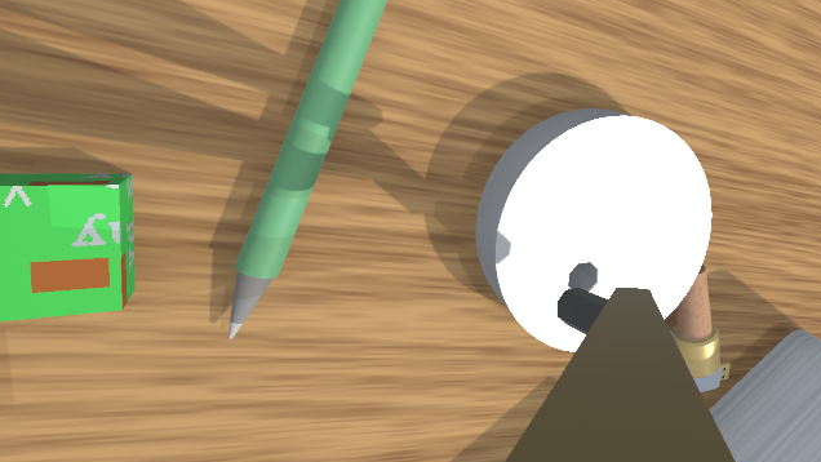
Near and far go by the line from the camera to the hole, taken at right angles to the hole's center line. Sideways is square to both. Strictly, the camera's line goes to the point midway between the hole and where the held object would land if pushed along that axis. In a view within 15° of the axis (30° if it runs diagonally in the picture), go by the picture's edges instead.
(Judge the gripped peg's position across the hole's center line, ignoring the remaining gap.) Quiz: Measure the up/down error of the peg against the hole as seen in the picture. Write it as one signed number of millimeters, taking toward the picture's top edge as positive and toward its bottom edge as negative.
-9 mm

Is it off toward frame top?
No

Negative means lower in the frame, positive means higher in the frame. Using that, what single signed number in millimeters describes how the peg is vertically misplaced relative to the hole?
-9 mm

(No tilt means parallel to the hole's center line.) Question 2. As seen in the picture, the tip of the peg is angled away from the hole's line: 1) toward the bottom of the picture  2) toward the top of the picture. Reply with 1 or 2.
1

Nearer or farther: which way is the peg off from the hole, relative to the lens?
Nearer

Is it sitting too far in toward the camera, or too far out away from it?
Too far in toward the camera
